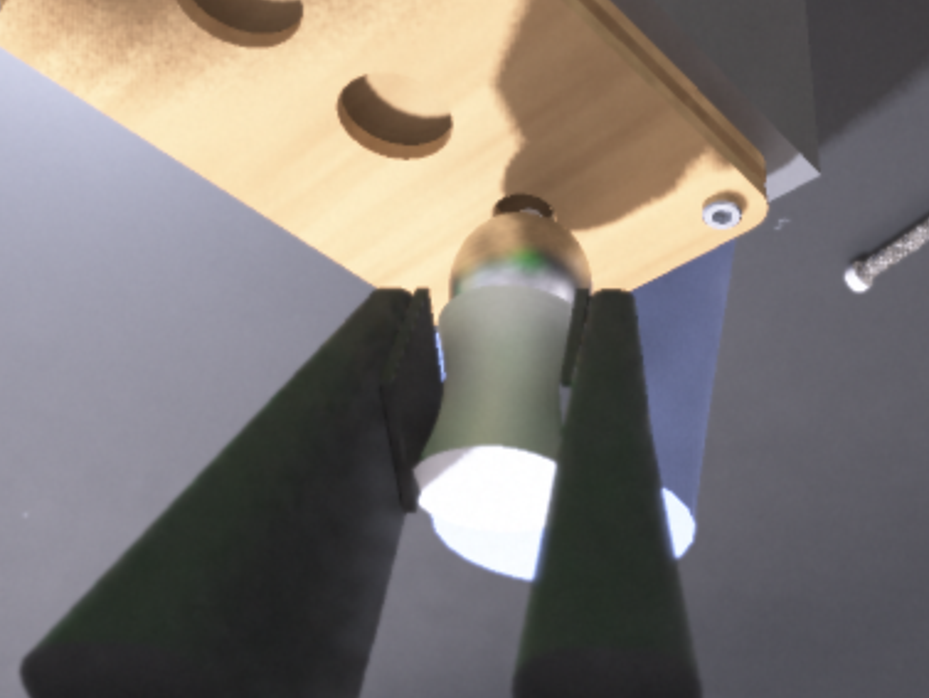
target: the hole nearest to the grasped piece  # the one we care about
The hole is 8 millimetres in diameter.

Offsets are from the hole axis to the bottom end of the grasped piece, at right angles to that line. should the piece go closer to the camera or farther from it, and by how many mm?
farther from the camera, 1.1 mm

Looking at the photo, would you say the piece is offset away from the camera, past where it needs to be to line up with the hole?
No

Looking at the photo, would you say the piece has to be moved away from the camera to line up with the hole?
Yes

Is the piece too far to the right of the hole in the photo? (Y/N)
Y

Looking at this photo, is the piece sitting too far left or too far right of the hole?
It's sitting too far right.
